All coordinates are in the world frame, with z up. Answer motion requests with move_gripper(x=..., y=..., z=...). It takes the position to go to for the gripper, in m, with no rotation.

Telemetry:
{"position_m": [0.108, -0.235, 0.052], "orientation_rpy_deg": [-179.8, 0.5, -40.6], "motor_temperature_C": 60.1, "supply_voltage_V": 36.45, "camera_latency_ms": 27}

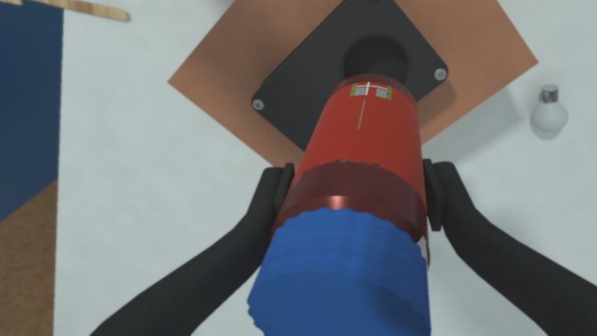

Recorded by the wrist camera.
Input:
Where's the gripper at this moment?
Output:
[0.108, -0.235, 0.052]
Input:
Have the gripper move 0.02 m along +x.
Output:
move_gripper(x=0.128, y=-0.235, z=0.052)
